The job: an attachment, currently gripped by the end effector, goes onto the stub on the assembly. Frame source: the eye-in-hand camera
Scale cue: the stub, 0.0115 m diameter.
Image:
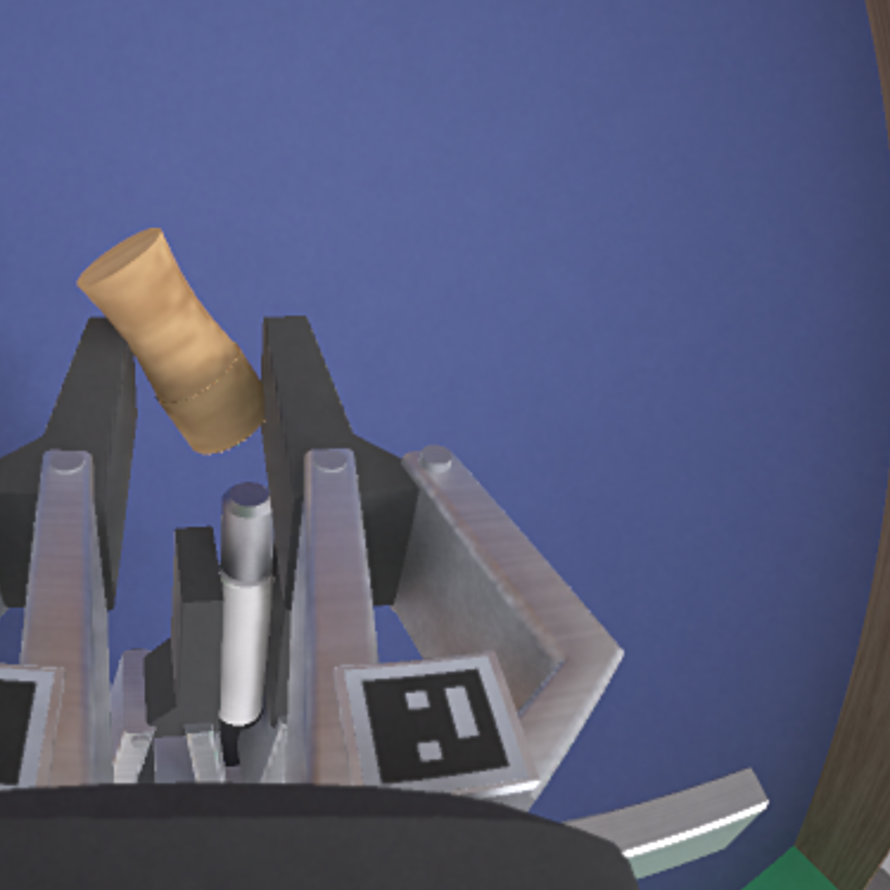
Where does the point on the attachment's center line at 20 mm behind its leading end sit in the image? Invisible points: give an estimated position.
[178, 344]

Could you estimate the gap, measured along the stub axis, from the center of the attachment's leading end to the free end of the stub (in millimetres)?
16.6 mm

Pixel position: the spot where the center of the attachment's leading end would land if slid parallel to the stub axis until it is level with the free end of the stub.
[229, 486]

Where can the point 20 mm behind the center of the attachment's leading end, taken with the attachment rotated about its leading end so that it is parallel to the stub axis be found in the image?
[233, 333]

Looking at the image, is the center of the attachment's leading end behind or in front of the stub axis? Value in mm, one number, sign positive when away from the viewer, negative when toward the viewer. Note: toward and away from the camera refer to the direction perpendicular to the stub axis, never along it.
+2.5

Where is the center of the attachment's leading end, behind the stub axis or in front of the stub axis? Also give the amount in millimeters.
behind, 2.5 mm

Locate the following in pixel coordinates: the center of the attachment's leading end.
[231, 421]

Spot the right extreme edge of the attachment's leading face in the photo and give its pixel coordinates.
[272, 402]

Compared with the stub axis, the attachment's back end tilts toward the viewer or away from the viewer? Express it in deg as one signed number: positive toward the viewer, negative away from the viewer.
0

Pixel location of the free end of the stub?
[249, 494]

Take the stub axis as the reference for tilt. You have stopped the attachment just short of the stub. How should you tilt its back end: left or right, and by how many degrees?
Right, 31°

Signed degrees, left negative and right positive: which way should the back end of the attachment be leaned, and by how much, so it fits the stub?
+31°

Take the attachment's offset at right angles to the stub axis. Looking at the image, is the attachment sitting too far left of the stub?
Yes

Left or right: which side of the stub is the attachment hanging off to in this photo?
left
